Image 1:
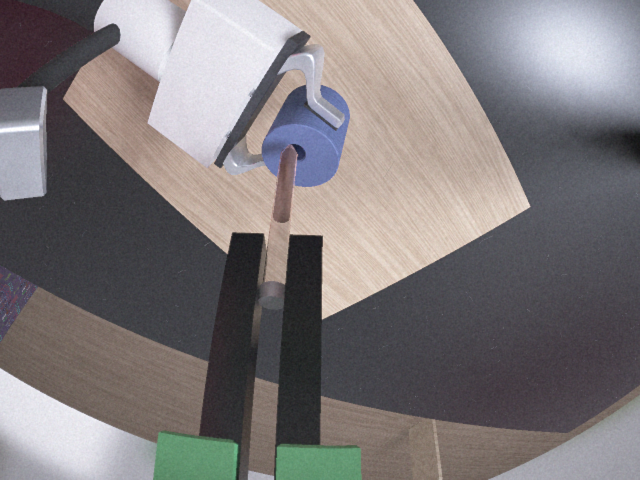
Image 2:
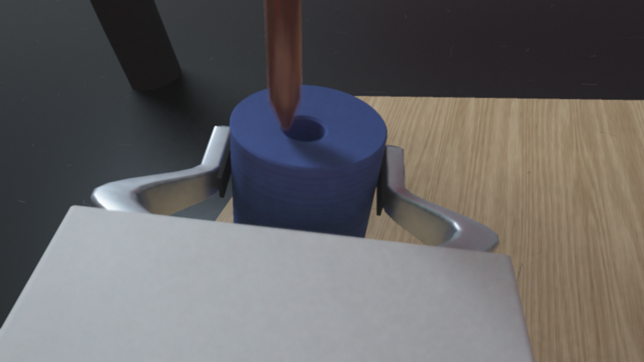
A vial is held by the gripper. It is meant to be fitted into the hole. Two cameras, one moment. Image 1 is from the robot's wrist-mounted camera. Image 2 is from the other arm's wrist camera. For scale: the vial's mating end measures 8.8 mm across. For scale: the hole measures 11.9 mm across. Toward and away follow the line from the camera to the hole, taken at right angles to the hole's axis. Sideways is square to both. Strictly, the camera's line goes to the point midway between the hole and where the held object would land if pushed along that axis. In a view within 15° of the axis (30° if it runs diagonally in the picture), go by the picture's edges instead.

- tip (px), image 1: (290, 145)
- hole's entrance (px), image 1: (294, 153)
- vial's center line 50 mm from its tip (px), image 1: (281, 214)
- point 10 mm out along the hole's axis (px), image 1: (289, 164)
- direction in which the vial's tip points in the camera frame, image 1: [0.00, -0.79, 0.62]
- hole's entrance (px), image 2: (304, 127)
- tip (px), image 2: (285, 128)
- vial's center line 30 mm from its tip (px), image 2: (283, 9)
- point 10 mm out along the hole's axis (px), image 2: (307, 95)
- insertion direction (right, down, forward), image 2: [-0.10, 0.77, 0.63]
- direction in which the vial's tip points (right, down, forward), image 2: [-0.02, 0.86, 0.51]
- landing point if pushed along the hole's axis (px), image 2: (285, 135)
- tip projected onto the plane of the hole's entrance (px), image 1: (291, 143)
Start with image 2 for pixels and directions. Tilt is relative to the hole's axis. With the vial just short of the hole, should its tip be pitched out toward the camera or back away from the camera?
Back away from the camera
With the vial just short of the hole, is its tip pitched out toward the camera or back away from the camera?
Out toward the camera
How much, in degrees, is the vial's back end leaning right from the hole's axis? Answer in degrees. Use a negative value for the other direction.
-4
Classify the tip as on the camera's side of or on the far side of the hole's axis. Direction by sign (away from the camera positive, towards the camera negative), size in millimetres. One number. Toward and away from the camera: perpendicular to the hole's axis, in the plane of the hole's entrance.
-4.4
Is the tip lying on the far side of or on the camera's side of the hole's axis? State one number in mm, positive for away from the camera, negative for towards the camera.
-4.4
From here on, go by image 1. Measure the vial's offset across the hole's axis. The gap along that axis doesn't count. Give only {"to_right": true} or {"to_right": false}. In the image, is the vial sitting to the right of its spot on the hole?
{"to_right": false}
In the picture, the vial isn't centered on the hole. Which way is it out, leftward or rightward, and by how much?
Leftward, 3.7 mm
